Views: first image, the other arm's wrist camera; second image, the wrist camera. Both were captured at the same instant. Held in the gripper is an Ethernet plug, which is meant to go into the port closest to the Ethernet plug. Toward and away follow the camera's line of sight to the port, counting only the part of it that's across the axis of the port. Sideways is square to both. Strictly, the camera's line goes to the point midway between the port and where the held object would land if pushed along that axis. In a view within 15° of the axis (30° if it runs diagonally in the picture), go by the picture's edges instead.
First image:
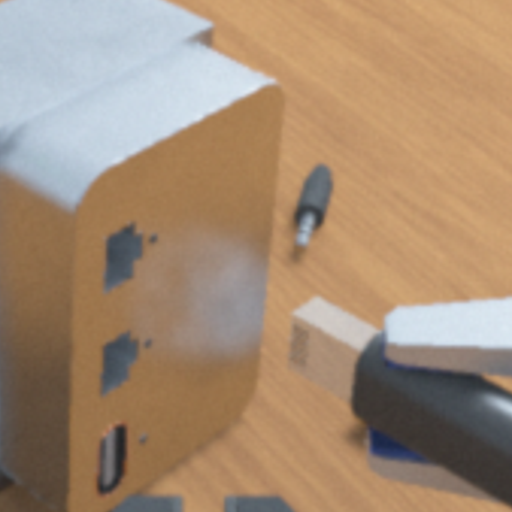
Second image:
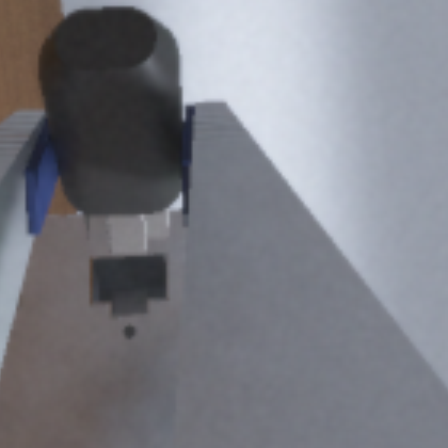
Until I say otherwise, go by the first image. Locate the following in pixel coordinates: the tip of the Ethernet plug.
[301, 331]
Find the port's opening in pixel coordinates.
[119, 257]
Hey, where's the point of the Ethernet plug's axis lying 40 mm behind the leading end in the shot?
[498, 442]
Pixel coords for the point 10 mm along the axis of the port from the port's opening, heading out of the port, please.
[159, 281]
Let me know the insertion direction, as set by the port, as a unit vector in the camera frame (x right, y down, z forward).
[-0.74, -0.40, 0.53]
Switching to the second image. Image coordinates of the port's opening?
[129, 278]
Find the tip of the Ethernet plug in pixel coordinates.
[129, 217]
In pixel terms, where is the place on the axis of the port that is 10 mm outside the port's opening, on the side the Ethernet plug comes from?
[125, 256]
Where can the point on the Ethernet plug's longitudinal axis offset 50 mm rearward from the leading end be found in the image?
[108, 56]
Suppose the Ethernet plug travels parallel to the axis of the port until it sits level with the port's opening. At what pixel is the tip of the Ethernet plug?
[144, 306]
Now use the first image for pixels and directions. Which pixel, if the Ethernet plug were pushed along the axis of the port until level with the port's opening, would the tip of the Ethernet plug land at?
[138, 236]
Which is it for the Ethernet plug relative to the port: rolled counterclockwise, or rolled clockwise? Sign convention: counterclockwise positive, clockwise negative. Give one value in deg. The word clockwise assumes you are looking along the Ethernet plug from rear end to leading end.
-1
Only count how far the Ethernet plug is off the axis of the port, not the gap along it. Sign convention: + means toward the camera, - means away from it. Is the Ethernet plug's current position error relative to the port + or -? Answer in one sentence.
The error is -.
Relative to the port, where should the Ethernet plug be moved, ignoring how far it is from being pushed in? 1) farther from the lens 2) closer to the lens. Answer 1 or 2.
2
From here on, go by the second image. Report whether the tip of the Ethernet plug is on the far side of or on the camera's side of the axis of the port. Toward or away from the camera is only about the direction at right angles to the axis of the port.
camera's side
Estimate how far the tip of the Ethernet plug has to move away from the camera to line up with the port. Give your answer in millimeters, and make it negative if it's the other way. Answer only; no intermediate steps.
5
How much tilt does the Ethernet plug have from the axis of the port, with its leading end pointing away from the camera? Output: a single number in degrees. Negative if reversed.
0
